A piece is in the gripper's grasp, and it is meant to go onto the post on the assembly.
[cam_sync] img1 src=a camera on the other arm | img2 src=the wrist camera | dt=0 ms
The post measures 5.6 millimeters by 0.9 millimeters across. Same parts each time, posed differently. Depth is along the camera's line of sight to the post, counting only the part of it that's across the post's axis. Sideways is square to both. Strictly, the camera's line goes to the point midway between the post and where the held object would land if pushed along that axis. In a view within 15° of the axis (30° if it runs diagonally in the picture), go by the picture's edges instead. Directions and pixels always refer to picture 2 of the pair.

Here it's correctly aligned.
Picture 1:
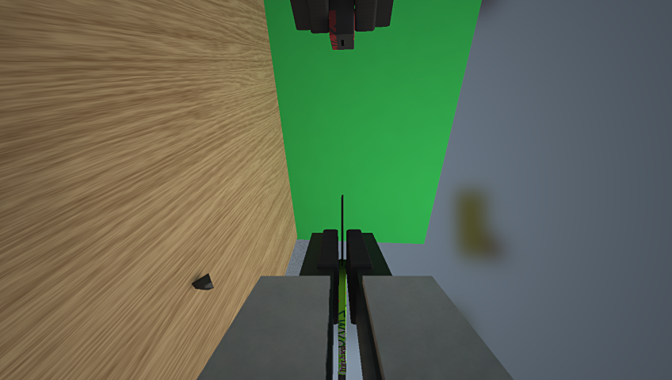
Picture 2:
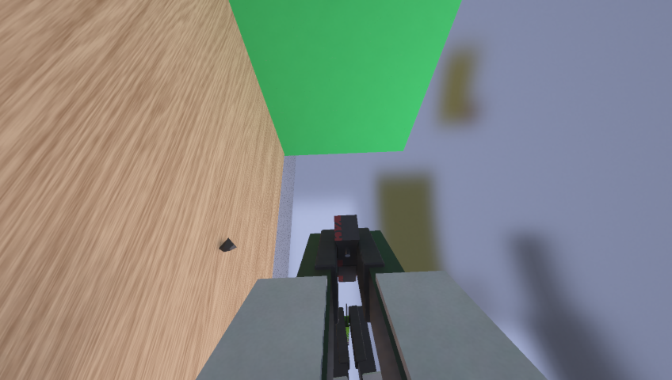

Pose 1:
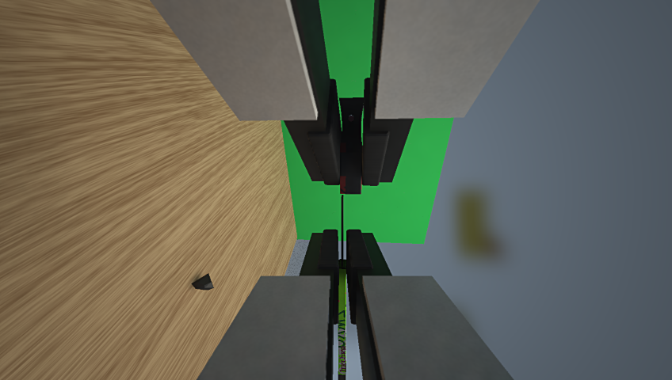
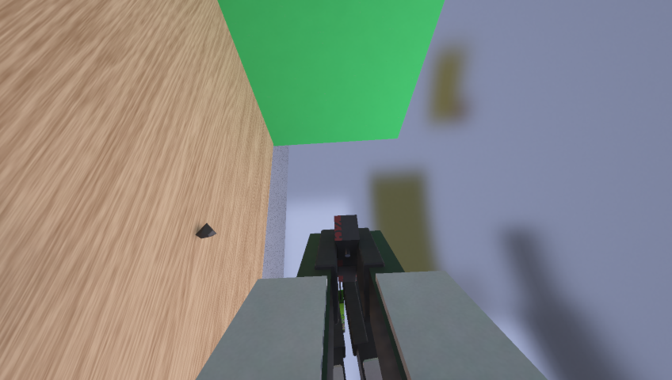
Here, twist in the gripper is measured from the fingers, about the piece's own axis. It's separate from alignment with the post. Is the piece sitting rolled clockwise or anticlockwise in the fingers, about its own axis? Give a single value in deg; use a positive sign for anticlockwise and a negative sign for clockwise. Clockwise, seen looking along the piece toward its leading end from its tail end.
0.0

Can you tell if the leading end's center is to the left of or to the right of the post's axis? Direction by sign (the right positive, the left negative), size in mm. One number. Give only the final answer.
4.0

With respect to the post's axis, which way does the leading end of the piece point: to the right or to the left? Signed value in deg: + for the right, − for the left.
0.0

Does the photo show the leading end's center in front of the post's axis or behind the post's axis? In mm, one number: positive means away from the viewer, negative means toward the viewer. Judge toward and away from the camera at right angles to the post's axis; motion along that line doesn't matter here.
0.9

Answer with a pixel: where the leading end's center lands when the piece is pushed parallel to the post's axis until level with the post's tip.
(346, 271)

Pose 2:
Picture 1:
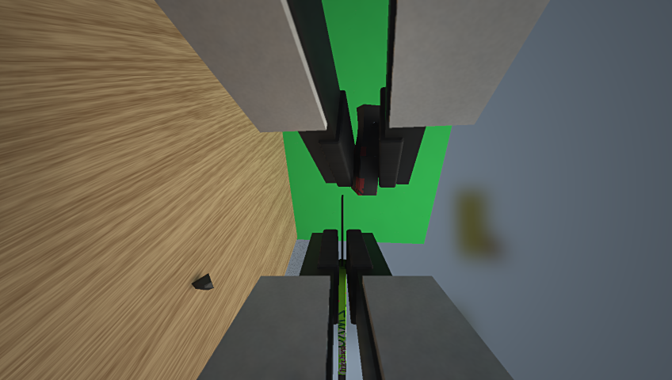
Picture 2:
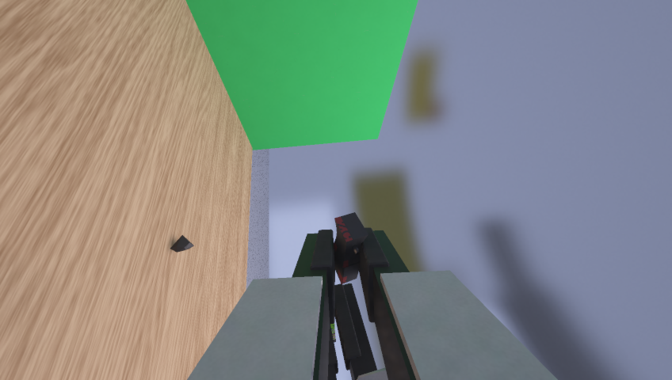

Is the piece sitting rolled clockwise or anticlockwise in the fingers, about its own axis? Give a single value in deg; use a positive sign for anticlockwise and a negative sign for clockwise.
20.5

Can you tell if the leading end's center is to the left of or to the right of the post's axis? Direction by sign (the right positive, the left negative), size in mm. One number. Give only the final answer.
9.0

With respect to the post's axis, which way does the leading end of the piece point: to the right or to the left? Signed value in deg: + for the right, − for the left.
-3.5

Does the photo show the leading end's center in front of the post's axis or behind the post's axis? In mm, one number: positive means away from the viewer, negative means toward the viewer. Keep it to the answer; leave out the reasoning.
7.5

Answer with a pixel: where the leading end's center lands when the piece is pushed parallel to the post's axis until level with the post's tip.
(344, 270)

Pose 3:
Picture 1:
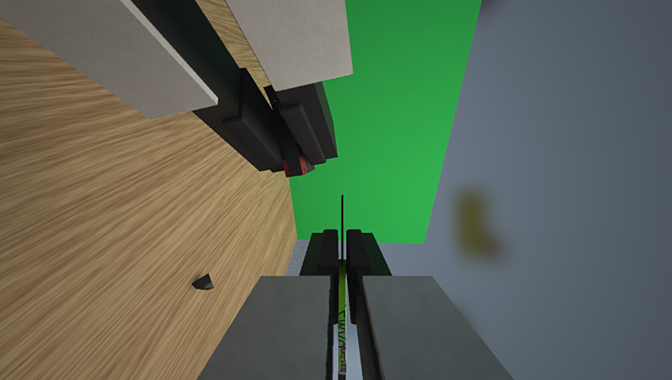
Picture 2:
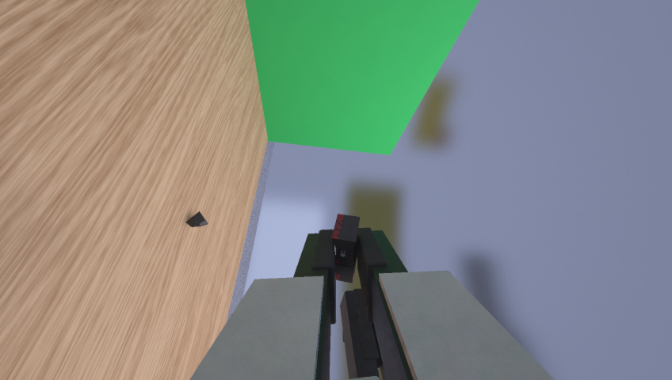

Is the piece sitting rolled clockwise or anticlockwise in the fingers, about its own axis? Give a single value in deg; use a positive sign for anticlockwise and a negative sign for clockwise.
-13.6

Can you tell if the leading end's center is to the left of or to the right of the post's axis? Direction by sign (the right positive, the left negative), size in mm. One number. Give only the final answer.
-19.2

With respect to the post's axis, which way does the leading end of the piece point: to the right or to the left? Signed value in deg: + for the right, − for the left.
8.3

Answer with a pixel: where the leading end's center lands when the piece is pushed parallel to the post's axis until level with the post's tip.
(343, 277)

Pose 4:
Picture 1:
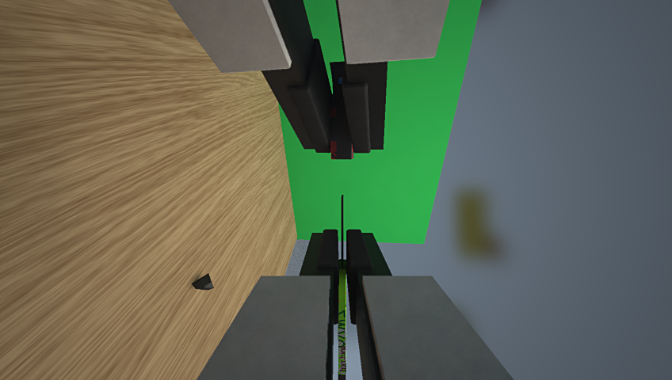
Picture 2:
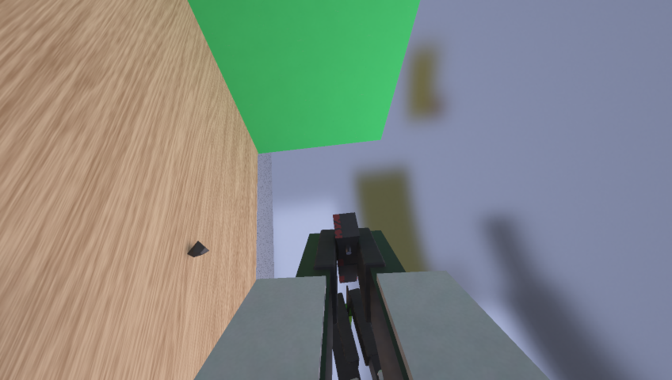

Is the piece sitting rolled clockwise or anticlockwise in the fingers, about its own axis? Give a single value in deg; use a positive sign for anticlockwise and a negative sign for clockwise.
4.0

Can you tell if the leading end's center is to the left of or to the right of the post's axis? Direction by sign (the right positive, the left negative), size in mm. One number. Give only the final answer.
-0.8

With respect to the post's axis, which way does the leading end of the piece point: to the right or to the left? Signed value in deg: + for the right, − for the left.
0.5

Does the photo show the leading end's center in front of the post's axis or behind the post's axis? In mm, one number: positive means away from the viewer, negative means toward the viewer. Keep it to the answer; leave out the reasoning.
4.2

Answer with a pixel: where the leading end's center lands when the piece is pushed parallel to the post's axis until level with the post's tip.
(346, 282)

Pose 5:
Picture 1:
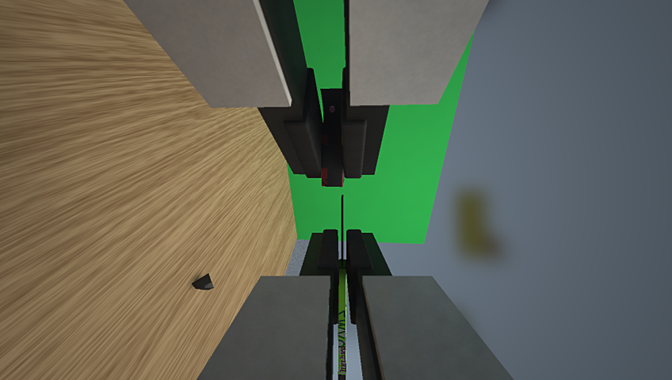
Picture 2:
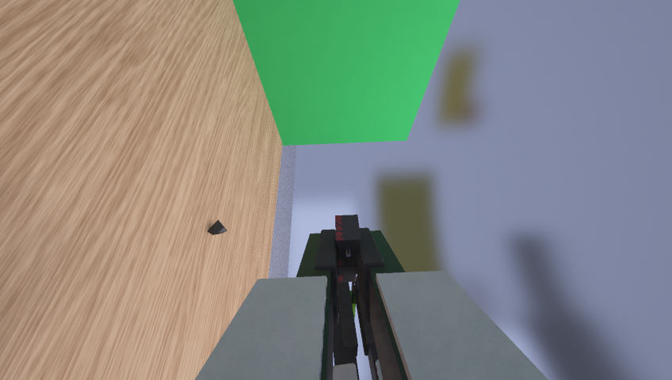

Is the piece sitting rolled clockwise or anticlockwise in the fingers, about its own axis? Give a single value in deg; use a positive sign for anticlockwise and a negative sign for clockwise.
0.0

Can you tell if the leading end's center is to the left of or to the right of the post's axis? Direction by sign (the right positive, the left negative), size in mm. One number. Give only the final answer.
-4.1

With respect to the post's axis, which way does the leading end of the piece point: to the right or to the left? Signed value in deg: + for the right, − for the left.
-1.0

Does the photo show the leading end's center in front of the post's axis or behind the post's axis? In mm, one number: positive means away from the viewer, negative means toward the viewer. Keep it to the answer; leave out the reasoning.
-0.3

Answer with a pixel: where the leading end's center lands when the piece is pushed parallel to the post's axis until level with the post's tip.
(346, 274)
